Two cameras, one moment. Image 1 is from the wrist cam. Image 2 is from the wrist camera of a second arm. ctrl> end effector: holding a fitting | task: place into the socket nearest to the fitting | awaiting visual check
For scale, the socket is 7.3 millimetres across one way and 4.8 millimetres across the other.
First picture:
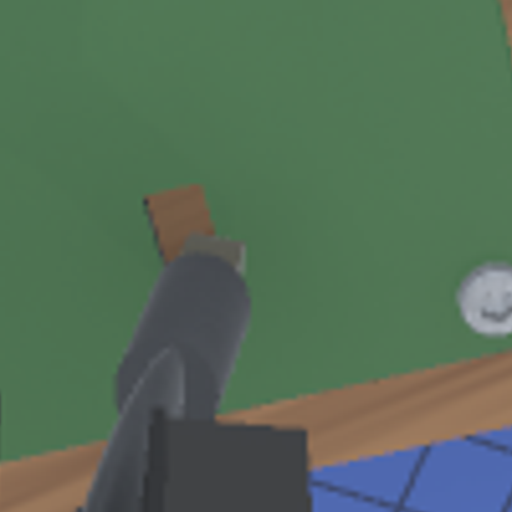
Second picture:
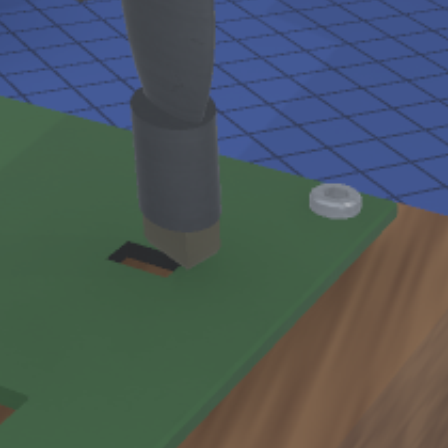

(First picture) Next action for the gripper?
Swing the fitting's tail end 10.9° right and 3.2° toward the camera, pivoting on its tip. Turn it 21.1° counterclockwise, as seen from its tail end. Move the fitting 2.6 mm left and 2.7 mm toward the camera. Then guide it straight in.

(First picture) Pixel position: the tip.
(214, 270)

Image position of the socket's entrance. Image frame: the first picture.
(183, 230)

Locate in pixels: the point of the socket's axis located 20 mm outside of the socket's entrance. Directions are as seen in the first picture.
(178, 355)

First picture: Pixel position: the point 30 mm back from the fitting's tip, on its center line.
(129, 488)

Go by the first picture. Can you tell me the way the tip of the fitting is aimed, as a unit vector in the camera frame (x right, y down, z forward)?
[0.24, -0.51, 0.82]

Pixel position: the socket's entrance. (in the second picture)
(146, 259)

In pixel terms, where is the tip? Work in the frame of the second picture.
(182, 248)

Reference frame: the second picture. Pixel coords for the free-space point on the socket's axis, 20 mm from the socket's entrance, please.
(153, 85)

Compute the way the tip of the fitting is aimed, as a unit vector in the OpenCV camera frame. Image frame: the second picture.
[0.09, 0.88, 0.47]

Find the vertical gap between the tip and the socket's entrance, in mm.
1.5 mm

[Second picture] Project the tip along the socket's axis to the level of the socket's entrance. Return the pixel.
(182, 260)

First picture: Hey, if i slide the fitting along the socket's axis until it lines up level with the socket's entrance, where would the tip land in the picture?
(215, 261)

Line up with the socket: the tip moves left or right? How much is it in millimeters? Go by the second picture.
Left, 3.8 mm

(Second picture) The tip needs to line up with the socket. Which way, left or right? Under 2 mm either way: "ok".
Left

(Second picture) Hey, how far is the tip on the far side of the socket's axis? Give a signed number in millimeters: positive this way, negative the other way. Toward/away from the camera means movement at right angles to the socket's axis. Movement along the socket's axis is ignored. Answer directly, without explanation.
0.0
